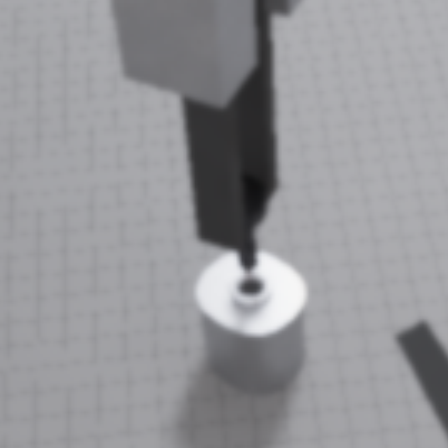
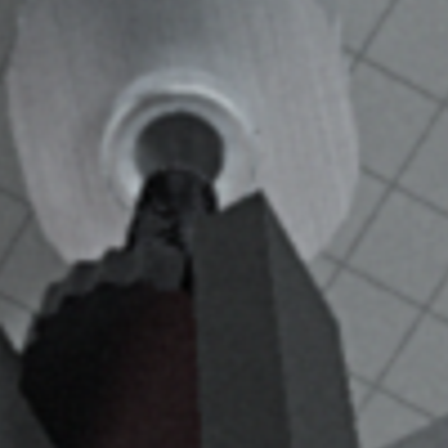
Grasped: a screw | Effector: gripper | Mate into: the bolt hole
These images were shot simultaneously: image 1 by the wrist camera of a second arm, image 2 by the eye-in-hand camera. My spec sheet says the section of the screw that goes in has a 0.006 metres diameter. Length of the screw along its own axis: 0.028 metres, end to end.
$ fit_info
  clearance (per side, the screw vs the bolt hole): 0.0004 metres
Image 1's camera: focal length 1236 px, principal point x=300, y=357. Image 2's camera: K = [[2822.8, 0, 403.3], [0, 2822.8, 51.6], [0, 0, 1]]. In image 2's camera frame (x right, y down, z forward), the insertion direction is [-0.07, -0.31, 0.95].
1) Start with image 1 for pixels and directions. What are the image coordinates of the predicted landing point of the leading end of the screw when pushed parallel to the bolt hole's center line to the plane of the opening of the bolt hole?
x=250, y=285
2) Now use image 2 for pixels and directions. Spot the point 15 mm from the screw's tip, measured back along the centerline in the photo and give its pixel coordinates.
x=155, y=294
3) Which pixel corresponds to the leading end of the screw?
x=178, y=201
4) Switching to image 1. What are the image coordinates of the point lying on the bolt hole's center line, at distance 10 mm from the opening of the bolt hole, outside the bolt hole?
x=248, y=259
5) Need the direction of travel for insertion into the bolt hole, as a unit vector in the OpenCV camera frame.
[0.02, 0.59, 0.80]
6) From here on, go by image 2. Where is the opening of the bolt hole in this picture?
x=179, y=159
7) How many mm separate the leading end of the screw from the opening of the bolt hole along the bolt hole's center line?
8.4 mm
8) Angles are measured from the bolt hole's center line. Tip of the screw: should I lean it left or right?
Left.
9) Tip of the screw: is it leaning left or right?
Right.
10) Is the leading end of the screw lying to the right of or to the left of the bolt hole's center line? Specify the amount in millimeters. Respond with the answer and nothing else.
0.0 mm
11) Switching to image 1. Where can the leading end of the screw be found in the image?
x=249, y=263
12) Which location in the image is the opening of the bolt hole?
x=250, y=285
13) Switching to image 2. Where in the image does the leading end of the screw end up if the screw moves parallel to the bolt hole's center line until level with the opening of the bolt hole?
x=179, y=159
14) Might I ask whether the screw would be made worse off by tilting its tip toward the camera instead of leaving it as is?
Yes
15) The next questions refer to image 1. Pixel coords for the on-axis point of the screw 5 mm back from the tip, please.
x=247, y=252
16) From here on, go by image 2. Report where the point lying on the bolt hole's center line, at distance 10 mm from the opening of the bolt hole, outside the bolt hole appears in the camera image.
x=178, y=209
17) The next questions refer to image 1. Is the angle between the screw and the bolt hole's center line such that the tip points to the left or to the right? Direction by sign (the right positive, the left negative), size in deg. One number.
+3
